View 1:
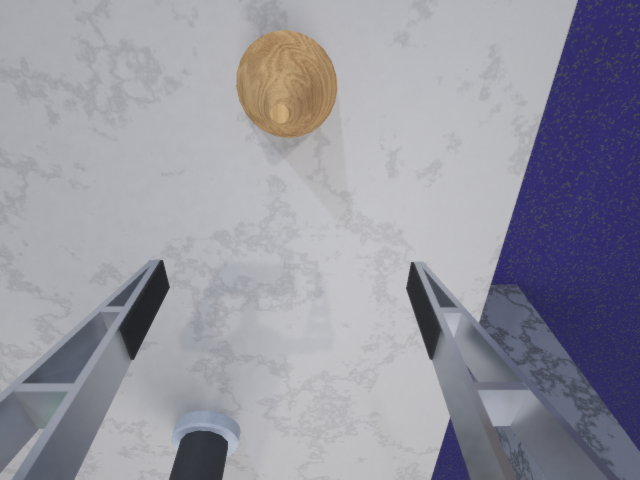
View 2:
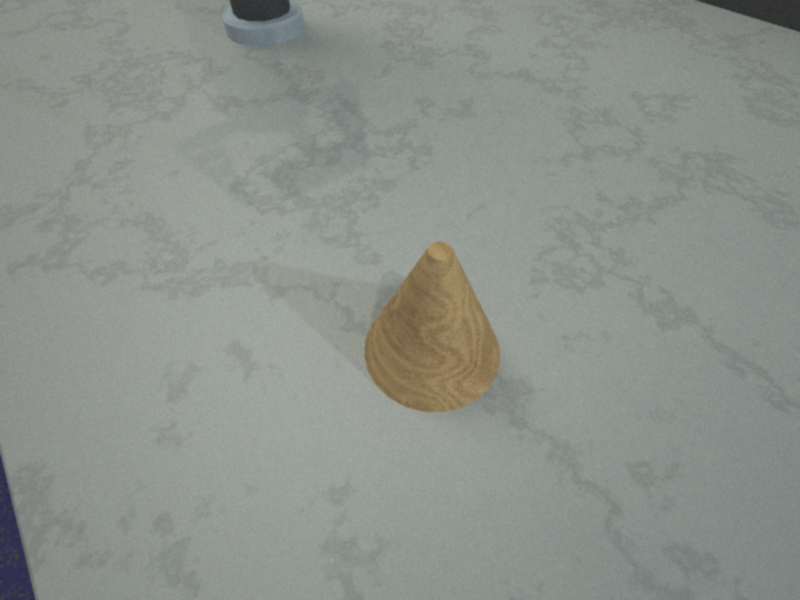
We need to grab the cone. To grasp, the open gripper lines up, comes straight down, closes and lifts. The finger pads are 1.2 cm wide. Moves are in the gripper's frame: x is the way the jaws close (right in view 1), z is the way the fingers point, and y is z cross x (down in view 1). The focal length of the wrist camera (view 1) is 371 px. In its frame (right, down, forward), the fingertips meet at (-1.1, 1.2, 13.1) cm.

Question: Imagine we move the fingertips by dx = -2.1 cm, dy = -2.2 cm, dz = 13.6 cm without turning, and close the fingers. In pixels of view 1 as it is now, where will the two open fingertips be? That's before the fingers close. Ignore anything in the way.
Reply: (197, 113) and (333, 115)

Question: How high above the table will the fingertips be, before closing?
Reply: 5.9 cm

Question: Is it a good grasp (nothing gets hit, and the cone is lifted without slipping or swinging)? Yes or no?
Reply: Yes

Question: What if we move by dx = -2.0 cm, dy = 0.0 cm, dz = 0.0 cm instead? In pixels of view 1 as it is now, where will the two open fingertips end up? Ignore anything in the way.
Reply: (108, 273) and (352, 275)

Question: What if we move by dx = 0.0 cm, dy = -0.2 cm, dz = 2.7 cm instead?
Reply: (187, 229) and (394, 231)

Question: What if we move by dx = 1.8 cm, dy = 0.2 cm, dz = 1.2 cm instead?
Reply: (226, 259) and (447, 260)

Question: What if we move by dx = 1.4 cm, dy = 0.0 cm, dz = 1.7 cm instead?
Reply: (218, 247) and (434, 248)
